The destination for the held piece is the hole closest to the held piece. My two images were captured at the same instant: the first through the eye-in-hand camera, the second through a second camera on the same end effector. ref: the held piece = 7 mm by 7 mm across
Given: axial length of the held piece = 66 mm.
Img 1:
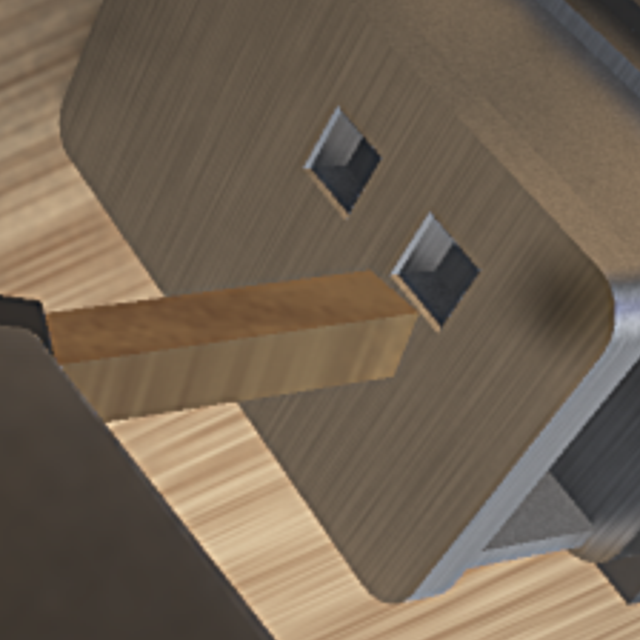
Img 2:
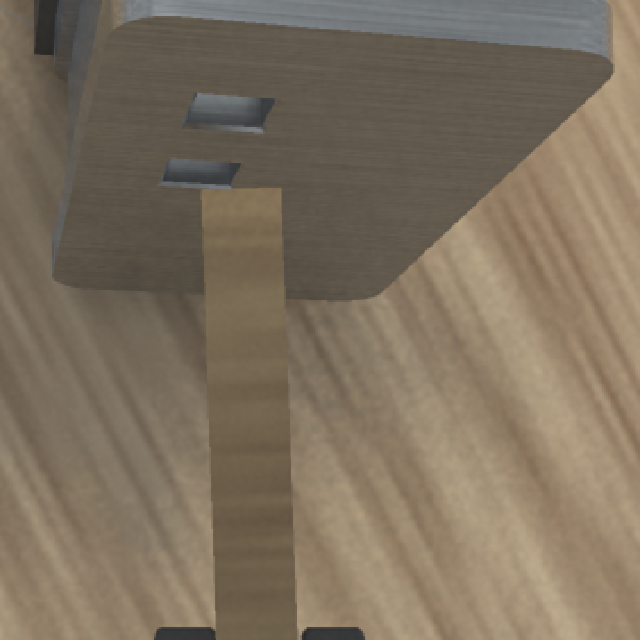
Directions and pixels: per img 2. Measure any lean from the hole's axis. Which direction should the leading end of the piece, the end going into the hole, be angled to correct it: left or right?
right
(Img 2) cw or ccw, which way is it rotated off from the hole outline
ccw
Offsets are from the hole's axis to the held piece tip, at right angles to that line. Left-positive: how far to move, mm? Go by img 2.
0.9 mm
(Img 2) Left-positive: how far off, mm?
-0.9 mm
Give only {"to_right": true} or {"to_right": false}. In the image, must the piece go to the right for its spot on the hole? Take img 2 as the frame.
{"to_right": false}
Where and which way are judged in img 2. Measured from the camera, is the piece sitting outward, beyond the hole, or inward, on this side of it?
Inward
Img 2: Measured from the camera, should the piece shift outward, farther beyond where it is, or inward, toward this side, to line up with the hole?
Outward
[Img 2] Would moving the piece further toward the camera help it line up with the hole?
No
